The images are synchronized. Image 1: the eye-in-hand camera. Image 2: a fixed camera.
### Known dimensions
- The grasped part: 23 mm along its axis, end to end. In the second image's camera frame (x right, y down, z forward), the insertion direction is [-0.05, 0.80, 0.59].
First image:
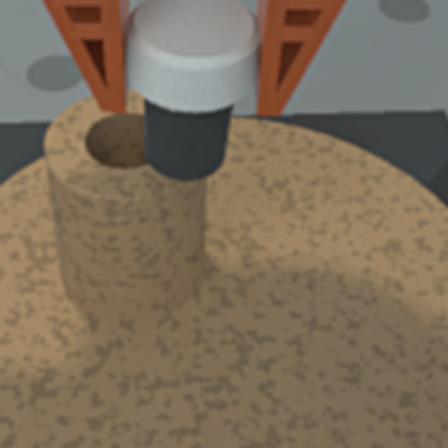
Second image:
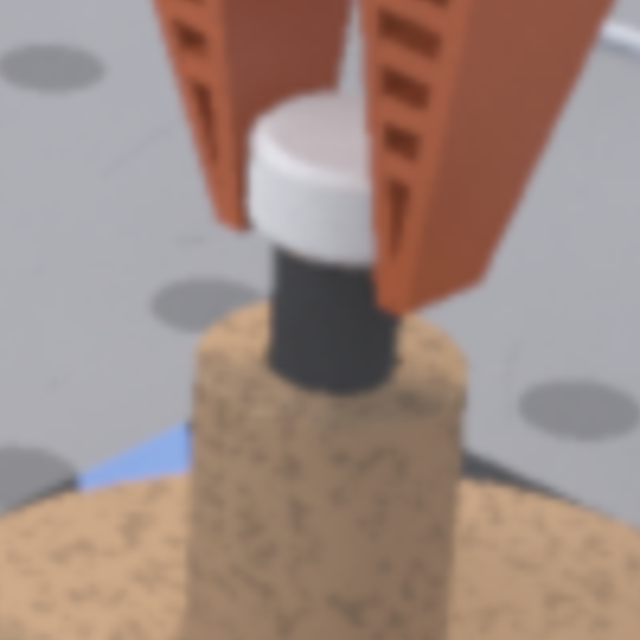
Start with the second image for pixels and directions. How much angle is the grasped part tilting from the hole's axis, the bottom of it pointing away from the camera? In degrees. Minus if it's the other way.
+1.7
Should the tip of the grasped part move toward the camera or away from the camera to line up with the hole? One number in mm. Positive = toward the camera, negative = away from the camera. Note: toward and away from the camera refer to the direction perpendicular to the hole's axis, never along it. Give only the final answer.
-13.7
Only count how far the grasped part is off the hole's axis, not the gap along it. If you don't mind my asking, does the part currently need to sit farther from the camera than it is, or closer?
farther
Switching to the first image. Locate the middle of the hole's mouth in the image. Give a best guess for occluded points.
[126, 139]
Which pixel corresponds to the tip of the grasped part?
[185, 152]
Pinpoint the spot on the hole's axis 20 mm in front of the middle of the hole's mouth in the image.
[121, 37]
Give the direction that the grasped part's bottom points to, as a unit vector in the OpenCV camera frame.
[-0.06, 0.73, 0.68]
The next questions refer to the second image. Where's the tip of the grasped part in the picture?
[331, 363]
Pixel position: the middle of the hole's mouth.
[332, 358]
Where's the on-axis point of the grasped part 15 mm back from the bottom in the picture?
[345, 216]
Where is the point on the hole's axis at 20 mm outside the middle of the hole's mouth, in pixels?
[344, 165]
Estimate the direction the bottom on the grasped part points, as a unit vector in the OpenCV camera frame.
[-0.08, 0.78, 0.61]
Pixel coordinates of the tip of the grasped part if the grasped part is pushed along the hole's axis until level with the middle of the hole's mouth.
[327, 428]
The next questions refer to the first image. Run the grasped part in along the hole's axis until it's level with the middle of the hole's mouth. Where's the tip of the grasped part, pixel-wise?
[184, 185]
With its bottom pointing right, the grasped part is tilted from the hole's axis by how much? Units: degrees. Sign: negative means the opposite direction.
-2.4
